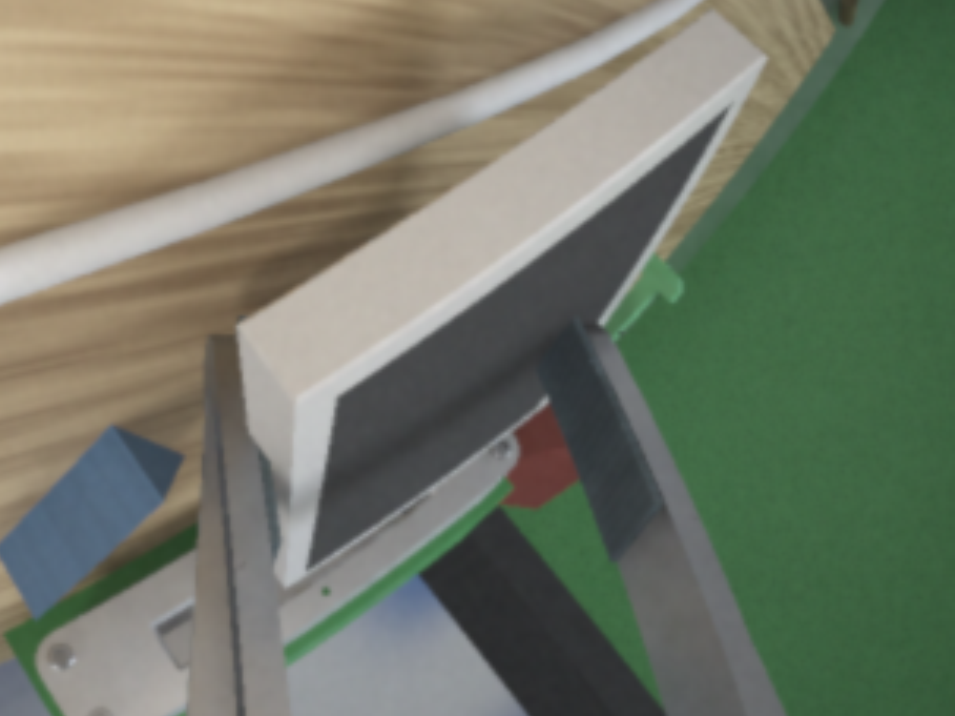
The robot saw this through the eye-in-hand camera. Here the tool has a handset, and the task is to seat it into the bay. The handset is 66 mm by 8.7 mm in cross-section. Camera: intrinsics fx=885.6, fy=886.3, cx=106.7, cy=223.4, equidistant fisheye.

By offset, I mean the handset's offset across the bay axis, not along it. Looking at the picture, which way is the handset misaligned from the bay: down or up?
Up

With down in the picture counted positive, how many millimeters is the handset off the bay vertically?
-9.4 mm

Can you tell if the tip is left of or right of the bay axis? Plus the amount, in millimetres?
19.9 mm right

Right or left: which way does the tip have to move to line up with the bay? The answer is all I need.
Left

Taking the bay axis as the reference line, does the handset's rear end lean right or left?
Left

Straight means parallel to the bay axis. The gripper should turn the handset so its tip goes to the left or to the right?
So the tip goes to the left.

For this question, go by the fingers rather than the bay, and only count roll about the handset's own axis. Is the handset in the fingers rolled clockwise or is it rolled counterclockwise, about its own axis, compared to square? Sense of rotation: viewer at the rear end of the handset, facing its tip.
Counterclockwise

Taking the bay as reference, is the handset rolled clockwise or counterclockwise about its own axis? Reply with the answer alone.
Clockwise

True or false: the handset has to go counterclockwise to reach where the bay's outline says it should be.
True.

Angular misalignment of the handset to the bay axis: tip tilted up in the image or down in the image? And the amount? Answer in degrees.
6° up

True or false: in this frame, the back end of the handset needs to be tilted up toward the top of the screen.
True

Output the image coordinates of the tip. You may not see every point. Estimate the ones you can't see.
(411, 478)

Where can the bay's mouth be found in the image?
(301, 559)

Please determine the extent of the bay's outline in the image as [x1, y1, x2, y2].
[154, 459, 432, 665]

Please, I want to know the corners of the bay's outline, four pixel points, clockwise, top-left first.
(154, 625), (405, 459), (432, 493), (181, 665)

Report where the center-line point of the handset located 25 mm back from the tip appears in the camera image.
(430, 441)

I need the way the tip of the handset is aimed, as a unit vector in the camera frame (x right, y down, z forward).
[0.18, 0.52, 0.84]

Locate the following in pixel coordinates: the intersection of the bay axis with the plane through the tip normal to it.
(319, 530)

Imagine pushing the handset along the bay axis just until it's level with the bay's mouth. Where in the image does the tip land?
(386, 512)

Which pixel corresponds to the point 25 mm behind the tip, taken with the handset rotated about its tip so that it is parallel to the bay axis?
(449, 426)
